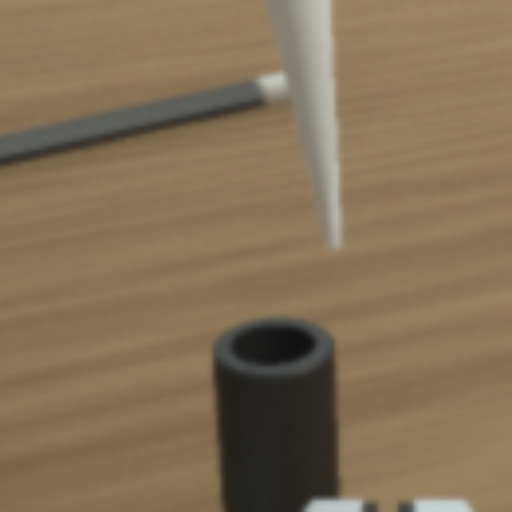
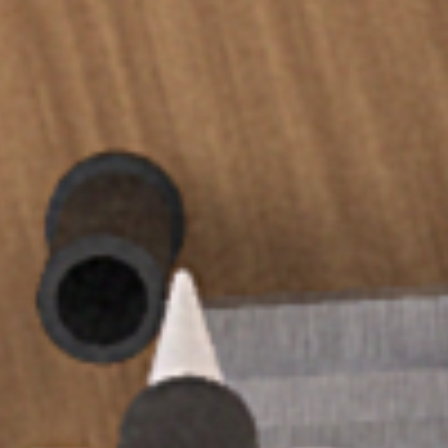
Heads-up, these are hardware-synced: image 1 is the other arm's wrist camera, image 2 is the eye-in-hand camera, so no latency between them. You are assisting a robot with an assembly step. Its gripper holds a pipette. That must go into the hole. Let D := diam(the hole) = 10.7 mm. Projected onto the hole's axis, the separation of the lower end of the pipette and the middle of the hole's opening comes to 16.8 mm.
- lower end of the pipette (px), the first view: (334, 246)

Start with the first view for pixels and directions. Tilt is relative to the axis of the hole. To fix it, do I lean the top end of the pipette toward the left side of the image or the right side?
Right side

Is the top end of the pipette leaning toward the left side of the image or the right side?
Left side
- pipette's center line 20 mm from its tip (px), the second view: (185, 351)
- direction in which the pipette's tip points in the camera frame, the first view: [0.13, 0.92, 0.37]
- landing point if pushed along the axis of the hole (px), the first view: (338, 376)

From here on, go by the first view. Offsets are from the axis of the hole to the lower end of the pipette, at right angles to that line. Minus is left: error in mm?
7.6 mm

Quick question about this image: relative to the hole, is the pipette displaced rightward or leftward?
It's displaced rightward.
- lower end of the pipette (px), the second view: (182, 279)
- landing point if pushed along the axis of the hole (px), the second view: (182, 243)

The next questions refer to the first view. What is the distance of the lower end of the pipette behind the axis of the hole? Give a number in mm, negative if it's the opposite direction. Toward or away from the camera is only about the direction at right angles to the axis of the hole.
-8.6

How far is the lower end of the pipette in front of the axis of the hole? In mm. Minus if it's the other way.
+8.6
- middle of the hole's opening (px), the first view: (273, 344)
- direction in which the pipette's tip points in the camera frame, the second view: [0.01, -0.20, 0.98]
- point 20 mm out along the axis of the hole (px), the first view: (265, 194)
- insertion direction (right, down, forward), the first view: [0.03, 0.94, 0.35]
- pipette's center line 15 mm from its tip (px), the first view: (316, 124)
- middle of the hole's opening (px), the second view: (102, 301)
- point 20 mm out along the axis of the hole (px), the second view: (93, 350)

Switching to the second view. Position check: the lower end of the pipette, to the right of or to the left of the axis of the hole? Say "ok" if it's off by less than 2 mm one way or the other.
right

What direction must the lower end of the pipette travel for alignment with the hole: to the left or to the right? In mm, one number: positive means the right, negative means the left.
-9.2
